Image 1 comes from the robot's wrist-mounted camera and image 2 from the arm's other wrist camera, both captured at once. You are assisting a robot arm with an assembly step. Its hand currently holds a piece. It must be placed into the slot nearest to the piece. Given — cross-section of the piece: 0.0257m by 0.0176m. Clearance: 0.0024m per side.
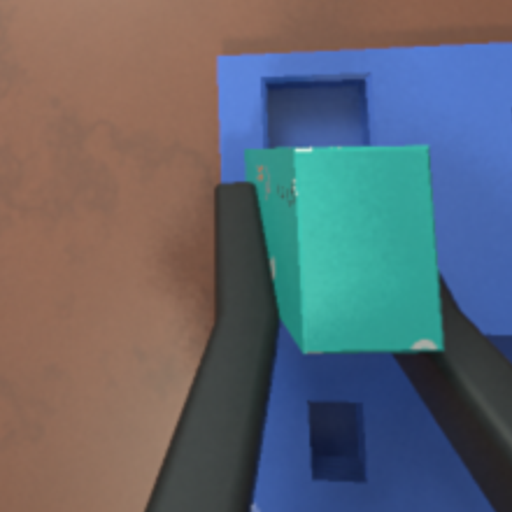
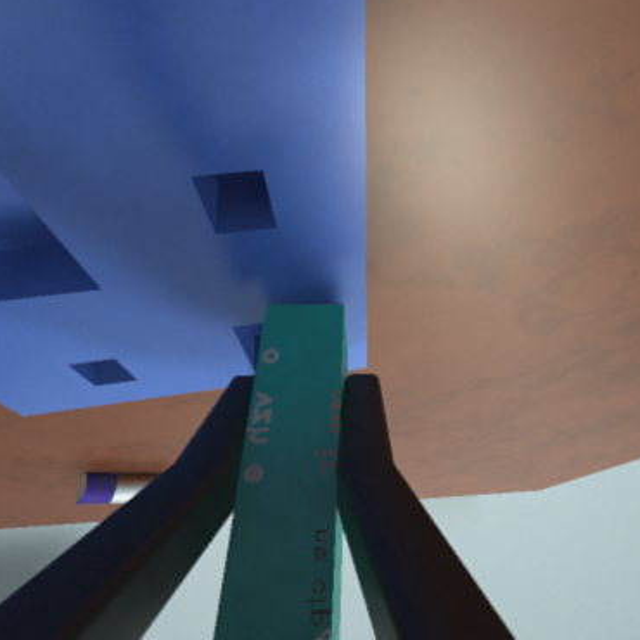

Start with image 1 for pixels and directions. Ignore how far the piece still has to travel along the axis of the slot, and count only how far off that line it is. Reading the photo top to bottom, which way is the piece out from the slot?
Toward the bottom
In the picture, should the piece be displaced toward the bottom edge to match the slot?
No
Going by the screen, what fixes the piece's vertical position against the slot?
Bring it higher
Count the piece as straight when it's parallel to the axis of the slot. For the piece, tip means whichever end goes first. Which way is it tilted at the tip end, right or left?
left
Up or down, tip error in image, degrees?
Up 3°
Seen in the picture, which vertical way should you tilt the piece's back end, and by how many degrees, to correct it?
Up, 3°
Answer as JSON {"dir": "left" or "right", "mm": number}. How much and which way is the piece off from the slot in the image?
{"dir": "left", "mm": 7.7}
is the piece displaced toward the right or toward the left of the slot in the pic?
toward the left
